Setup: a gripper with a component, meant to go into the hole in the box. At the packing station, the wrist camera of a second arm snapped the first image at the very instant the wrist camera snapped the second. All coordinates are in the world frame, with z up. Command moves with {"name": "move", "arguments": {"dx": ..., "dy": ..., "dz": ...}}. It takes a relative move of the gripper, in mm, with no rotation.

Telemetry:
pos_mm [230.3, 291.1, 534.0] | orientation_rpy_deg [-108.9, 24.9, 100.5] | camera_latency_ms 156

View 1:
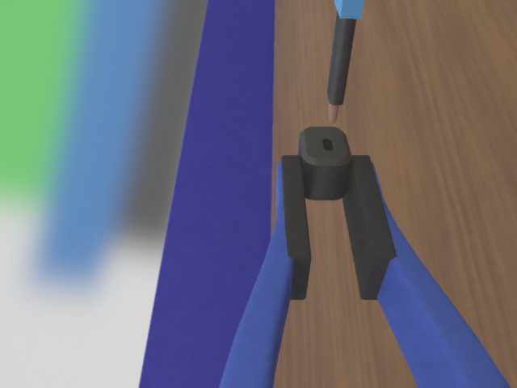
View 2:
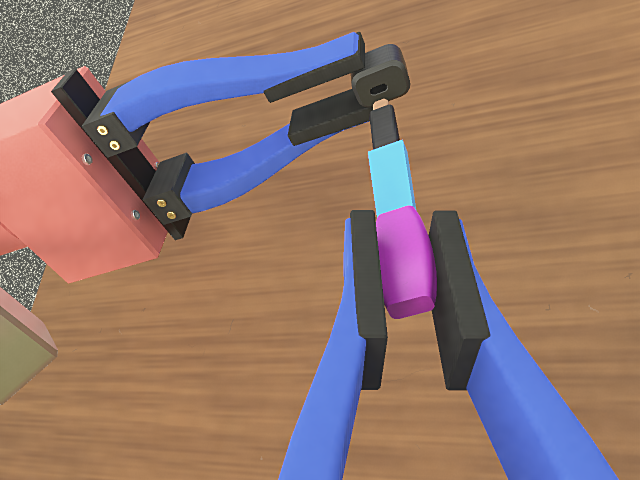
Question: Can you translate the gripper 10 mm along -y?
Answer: {"name": "move", "arguments": {"dx": 0.0, "dy": -10.0, "dz": 0.0}}
